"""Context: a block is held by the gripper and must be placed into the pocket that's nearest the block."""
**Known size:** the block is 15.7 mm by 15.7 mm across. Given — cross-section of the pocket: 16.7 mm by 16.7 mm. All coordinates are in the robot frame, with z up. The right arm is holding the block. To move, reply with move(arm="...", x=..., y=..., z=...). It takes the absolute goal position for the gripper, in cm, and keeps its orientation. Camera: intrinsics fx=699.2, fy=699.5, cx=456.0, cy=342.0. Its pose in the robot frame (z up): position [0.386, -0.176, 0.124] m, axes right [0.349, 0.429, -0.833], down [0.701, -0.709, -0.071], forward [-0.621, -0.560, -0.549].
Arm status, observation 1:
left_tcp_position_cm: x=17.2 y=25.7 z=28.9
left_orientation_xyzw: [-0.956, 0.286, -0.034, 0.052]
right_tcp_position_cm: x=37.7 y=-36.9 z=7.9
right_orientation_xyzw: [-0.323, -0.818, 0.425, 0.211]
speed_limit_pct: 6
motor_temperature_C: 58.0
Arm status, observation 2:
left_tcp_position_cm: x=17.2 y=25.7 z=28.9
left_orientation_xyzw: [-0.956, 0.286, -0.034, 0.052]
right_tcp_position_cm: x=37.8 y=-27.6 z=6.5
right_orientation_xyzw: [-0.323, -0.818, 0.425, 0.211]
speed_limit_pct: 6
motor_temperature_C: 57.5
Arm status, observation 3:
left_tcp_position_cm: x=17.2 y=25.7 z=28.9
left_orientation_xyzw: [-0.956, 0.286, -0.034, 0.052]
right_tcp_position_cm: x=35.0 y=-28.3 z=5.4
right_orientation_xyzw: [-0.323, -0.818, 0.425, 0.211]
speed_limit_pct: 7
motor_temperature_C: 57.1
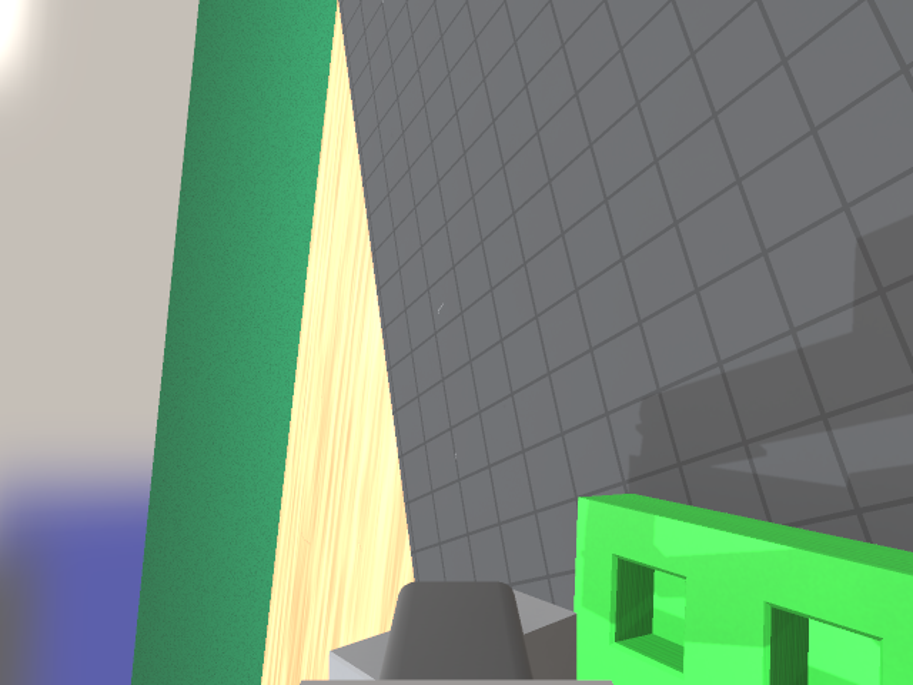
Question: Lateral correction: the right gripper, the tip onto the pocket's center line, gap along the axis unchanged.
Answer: move(arm="right", x=35.2, y=-27.3, z=5.4)
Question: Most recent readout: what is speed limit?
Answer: 7%
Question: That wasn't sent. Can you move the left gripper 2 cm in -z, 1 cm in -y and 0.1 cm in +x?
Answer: move(arm="left", x=17.3, y=24.7, z=26.9)
